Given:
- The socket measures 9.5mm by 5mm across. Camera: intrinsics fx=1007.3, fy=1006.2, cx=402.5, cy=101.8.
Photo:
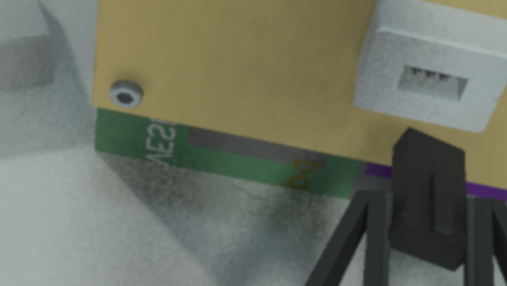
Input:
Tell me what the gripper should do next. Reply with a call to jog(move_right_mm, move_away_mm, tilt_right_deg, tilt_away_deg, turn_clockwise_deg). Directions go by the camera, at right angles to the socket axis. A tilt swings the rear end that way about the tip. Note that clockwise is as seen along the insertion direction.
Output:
jog(0.3, -3.0, -1, 4, -15)

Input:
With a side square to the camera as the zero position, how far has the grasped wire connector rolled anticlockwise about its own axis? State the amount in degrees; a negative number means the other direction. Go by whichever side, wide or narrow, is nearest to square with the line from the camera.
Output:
-31

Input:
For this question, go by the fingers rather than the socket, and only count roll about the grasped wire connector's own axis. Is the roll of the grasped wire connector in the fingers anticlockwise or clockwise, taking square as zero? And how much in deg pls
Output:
26° clockwise

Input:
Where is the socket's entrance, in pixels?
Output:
x=432, y=84

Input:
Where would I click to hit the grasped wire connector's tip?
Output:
x=428, y=146

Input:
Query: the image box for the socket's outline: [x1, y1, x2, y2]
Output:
[396, 65, 469, 102]

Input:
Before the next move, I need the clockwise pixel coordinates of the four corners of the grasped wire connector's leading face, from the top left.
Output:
x=408, y=124, x=464, y=148, x=448, y=168, x=392, y=145

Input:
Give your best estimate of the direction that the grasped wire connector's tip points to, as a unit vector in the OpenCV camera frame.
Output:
[0.02, -0.66, 0.75]

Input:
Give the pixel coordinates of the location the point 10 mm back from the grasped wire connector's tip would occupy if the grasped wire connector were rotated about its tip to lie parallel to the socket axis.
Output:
x=427, y=202

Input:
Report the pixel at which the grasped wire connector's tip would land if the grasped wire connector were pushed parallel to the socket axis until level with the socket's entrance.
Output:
x=429, y=98
